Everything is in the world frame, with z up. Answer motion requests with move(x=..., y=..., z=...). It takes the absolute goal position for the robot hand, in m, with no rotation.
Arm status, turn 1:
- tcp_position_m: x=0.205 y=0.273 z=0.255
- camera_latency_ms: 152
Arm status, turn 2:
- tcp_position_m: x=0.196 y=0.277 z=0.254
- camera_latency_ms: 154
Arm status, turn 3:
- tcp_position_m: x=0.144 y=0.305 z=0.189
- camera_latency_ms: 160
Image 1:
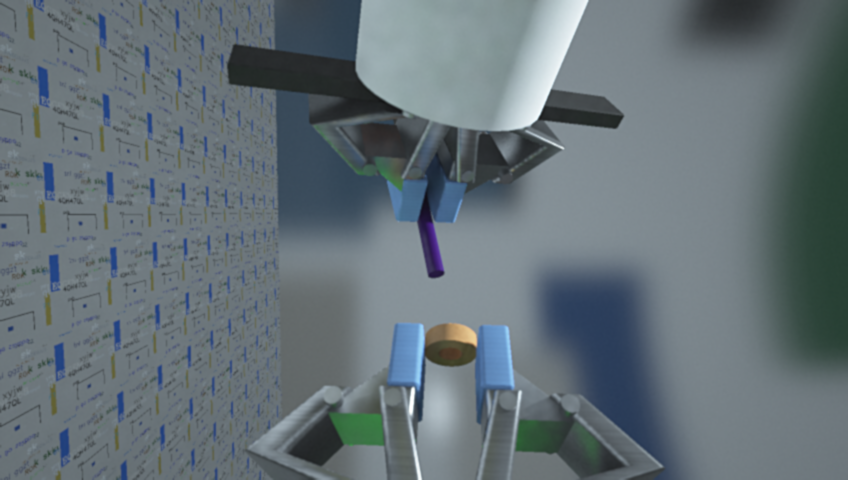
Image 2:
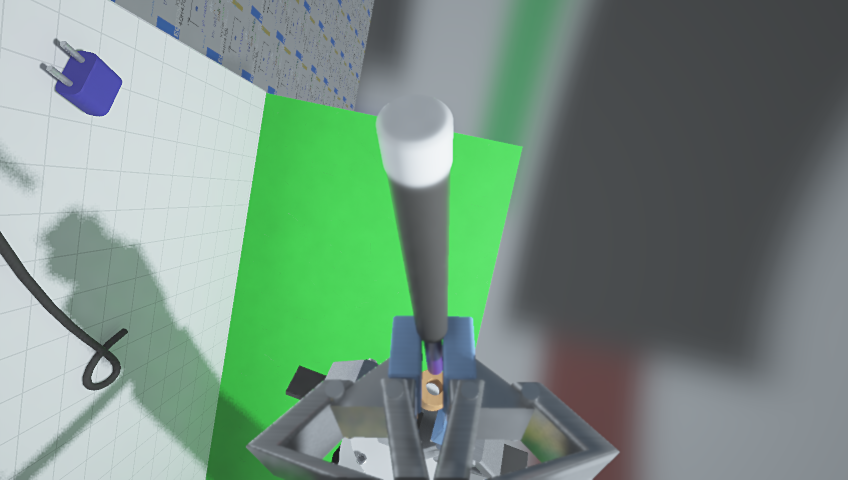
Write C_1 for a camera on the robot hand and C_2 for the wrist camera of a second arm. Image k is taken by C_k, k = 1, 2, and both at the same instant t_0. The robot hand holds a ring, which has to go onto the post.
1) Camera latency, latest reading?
160 ms
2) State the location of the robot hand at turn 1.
x=0.205 y=0.273 z=0.255
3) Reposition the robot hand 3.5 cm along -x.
move(x=0.109, y=0.305, z=0.189)
